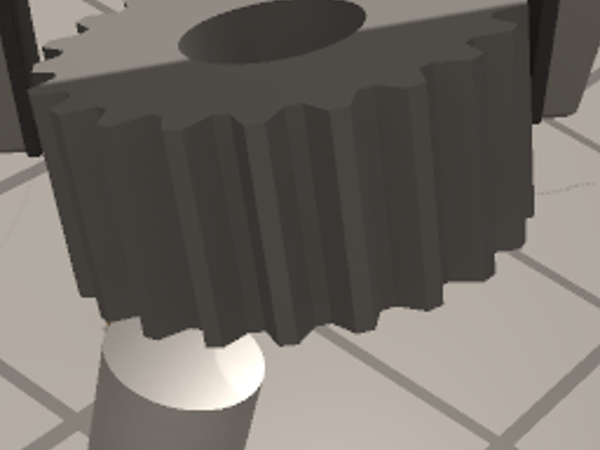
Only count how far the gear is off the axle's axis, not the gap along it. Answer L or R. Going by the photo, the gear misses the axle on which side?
R
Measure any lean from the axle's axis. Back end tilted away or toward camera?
away
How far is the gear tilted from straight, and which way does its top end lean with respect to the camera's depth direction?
8 degrees, top end away from the camera
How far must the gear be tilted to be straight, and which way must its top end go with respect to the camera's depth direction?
8 degrees, top end toward the camera
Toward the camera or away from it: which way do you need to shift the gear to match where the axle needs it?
Toward
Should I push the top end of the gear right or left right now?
Right
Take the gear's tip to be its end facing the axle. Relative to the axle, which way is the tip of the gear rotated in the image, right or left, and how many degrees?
Right, 21 degrees
